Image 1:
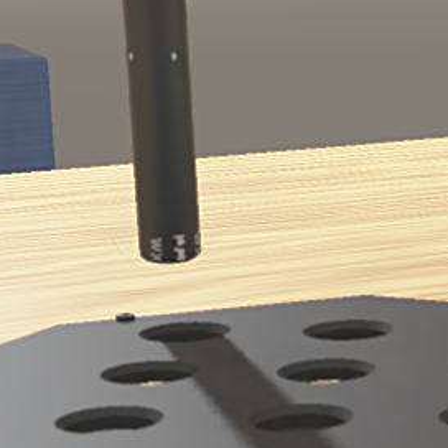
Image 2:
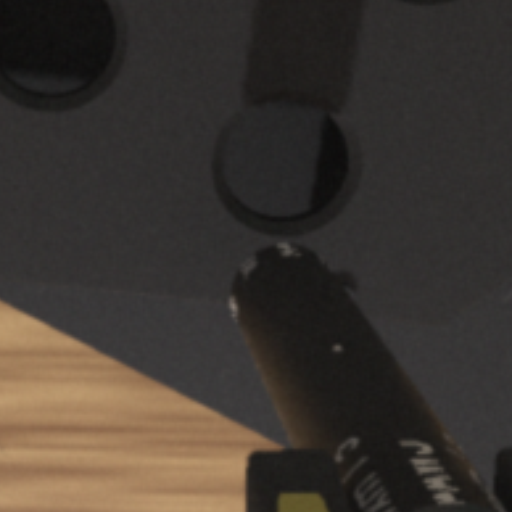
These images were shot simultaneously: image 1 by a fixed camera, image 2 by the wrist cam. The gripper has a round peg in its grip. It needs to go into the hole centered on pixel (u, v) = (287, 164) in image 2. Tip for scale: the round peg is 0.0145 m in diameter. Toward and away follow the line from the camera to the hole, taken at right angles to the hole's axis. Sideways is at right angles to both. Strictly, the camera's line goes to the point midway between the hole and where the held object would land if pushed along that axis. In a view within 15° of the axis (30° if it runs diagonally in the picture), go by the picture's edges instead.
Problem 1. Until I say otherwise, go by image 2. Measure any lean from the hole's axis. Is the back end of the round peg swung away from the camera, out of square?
No
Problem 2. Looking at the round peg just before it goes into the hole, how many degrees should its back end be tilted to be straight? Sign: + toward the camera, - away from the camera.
-3°
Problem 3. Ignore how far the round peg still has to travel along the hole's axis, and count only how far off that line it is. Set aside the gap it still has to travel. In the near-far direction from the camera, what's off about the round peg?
It's too far from the camera.
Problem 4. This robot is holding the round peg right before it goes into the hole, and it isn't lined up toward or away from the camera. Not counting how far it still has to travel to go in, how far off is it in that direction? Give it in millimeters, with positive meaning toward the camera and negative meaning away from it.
-12.1 mm
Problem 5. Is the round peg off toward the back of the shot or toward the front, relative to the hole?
Toward the back
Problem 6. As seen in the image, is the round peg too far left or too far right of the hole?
Too far left
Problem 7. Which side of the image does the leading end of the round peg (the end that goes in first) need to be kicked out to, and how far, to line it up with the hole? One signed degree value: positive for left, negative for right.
-3°
